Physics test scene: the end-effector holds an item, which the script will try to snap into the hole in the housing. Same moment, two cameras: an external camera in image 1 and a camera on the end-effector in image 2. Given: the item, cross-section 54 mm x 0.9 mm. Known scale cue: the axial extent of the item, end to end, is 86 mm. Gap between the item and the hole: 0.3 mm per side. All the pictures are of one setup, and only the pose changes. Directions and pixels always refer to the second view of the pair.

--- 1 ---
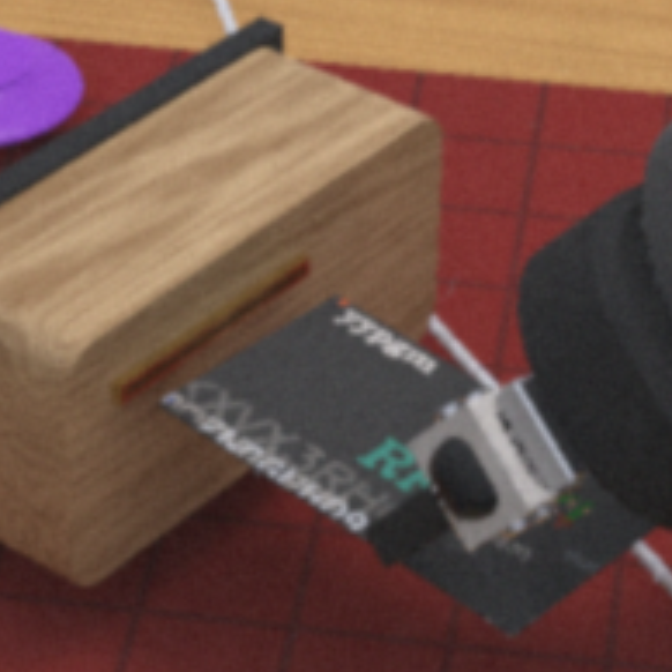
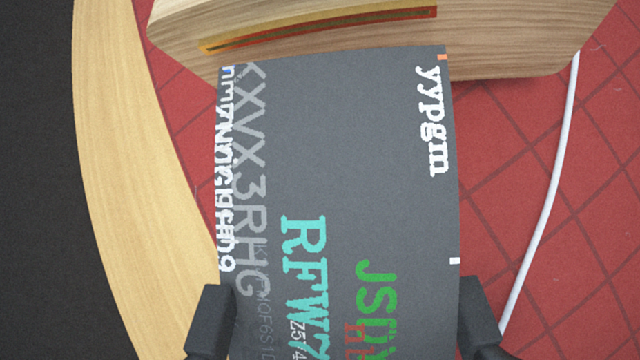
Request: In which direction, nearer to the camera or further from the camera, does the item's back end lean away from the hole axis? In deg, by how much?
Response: Further, 6°

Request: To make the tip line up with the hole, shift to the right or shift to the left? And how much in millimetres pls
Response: Left, 3.8 mm

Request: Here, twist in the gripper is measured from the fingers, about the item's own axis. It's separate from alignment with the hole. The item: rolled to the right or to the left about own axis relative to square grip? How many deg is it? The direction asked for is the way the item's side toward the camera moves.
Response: Left, 10°
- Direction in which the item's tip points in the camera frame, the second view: [-0.03, -1.00, 0.09]

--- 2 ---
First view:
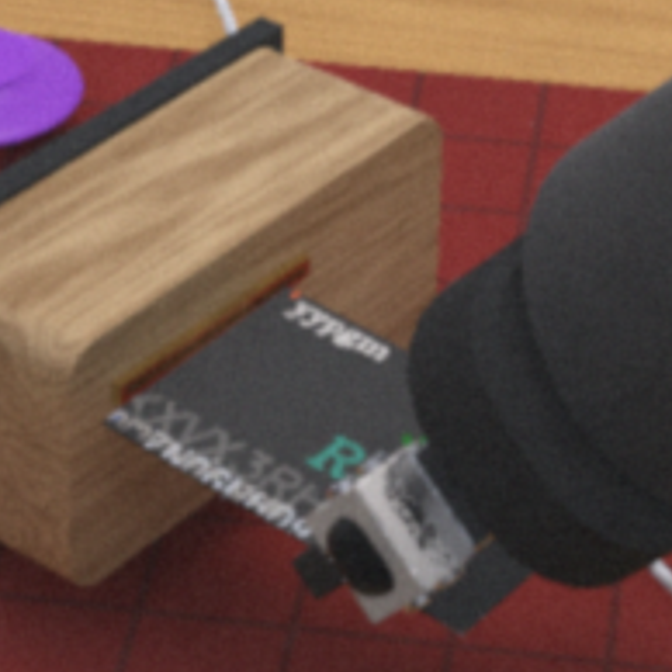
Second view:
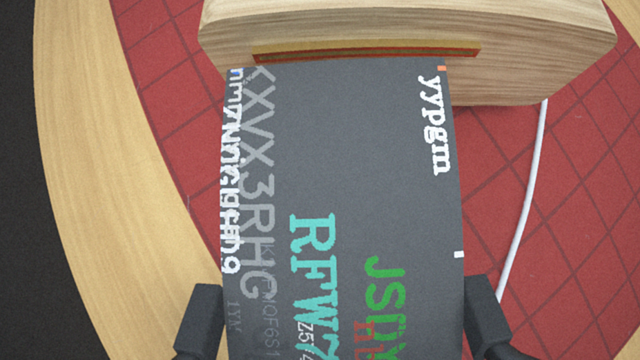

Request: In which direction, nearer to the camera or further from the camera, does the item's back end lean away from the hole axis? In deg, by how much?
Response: Further, 2°

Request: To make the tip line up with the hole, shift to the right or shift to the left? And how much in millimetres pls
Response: Right, 9.0 mm

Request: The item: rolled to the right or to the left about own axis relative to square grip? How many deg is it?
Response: Left, 3°
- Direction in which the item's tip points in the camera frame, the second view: [-0.03, -0.98, 0.18]

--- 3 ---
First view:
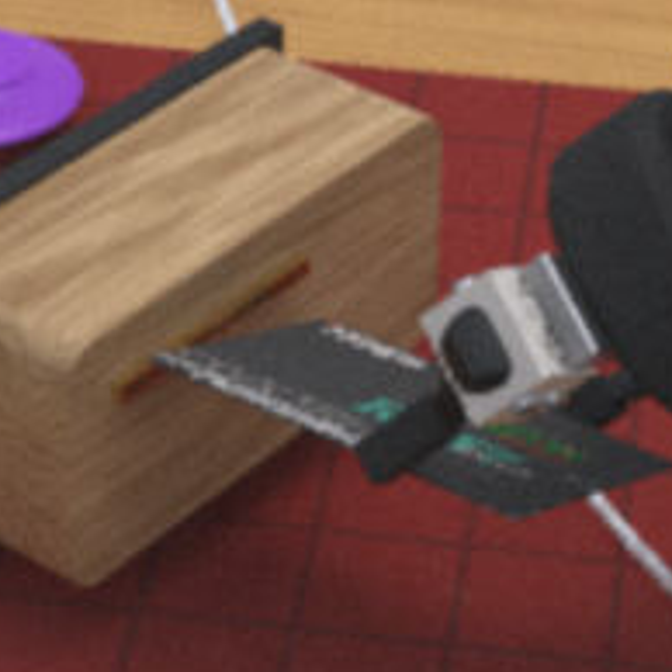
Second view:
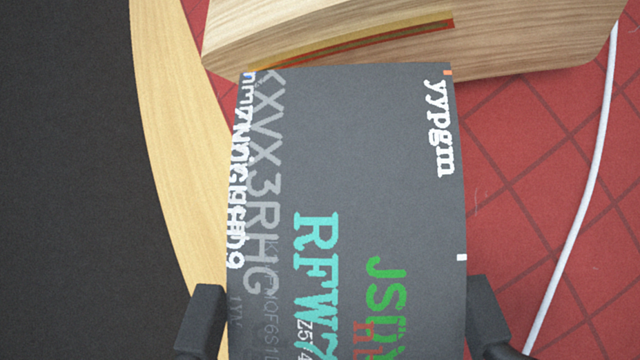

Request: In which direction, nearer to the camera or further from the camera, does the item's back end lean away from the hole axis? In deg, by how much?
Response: Nearer, 3°

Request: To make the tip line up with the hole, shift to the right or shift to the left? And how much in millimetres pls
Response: 0.0 mm

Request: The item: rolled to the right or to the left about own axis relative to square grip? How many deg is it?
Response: Left, 6°
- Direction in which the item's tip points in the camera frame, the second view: [0.00, -0.97, 0.23]

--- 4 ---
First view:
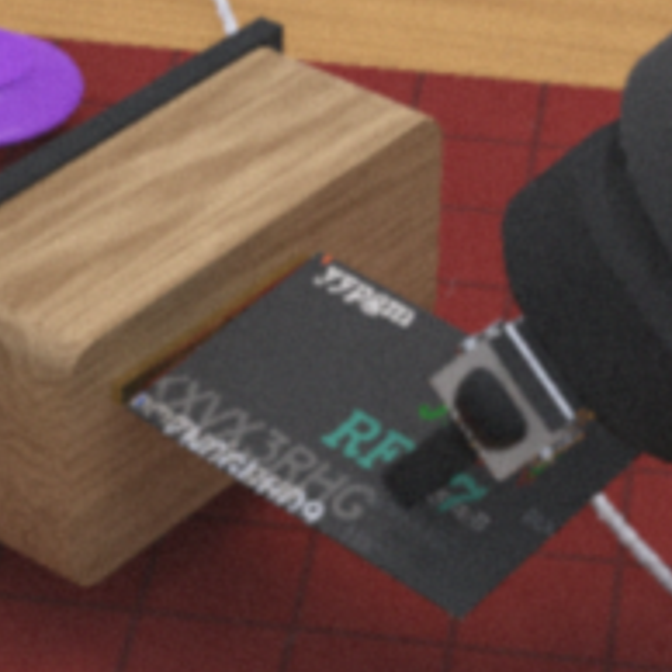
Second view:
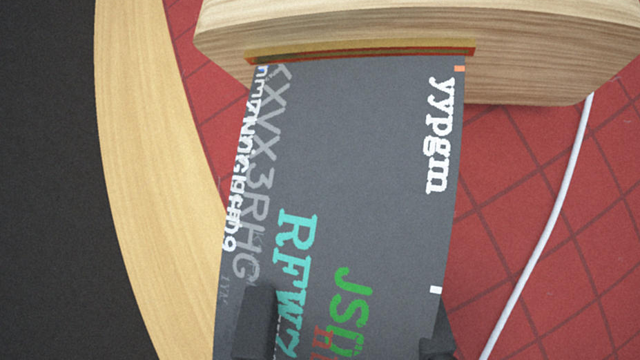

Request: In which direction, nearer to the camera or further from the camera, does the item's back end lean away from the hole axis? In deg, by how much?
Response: Further, 1°

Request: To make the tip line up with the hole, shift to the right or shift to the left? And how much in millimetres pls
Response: Right, 1.7 mm

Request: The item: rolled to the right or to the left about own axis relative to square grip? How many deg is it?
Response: Left, 25°
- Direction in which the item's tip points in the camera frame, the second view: [0.15, -0.98, 0.13]

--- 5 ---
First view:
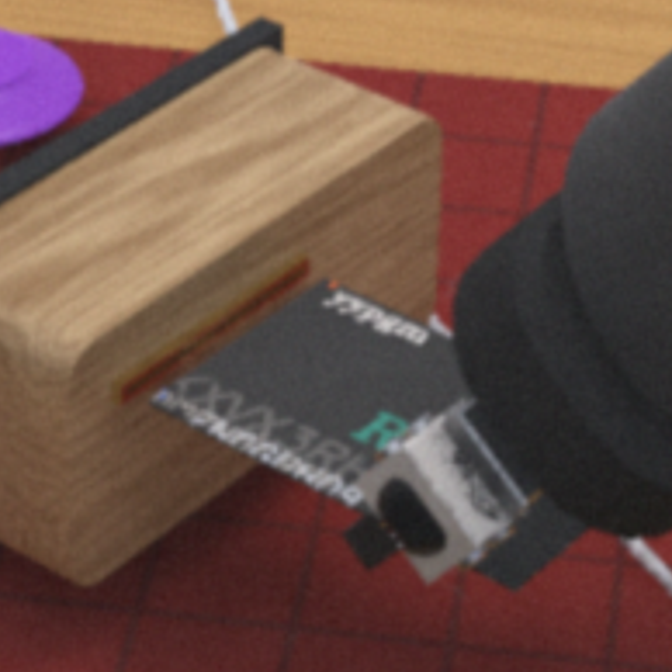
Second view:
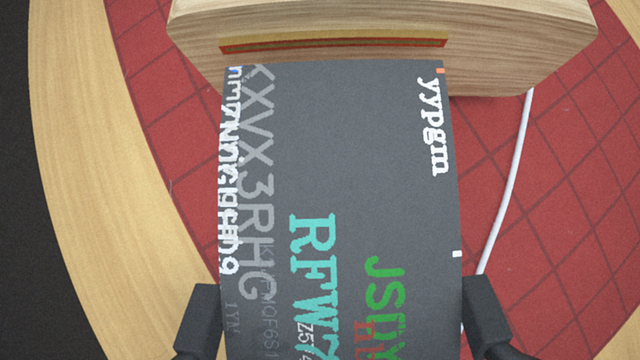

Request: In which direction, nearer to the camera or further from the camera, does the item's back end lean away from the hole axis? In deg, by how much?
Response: 0°

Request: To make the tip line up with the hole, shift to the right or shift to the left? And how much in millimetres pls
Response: 0.0 mm

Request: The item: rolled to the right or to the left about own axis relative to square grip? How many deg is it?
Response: 0°
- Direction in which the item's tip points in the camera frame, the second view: [-0.03, -0.98, 0.18]

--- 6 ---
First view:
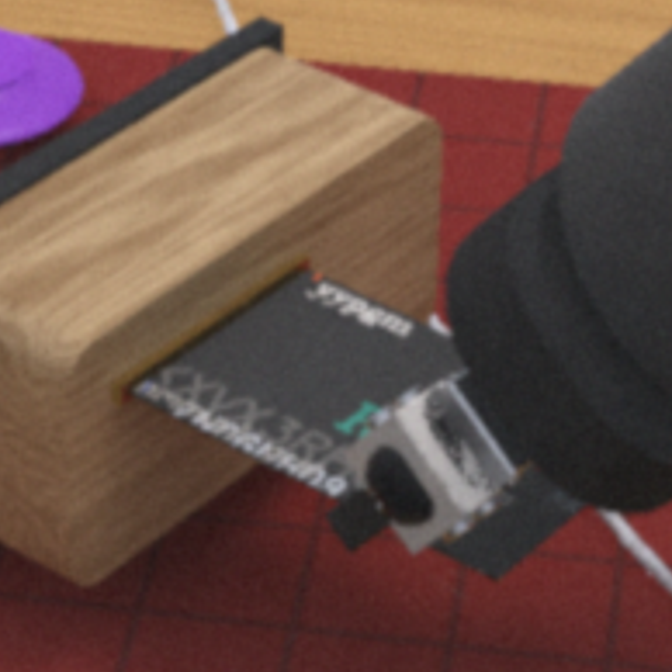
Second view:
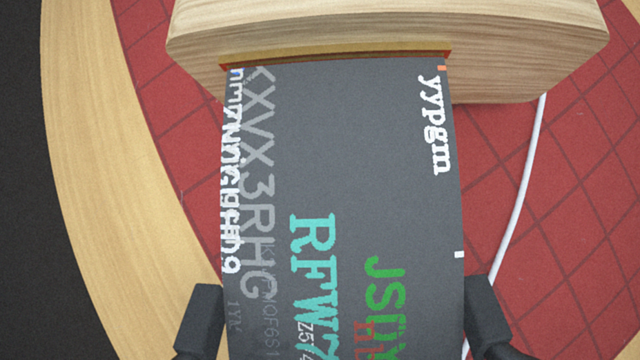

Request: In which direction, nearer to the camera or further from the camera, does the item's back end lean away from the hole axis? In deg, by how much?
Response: 0°

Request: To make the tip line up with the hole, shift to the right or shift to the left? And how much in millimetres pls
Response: Left, 0.1 mm

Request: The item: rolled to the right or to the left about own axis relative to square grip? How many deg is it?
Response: Left, 3°
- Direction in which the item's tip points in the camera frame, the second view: [-0.03, -0.98, 0.18]
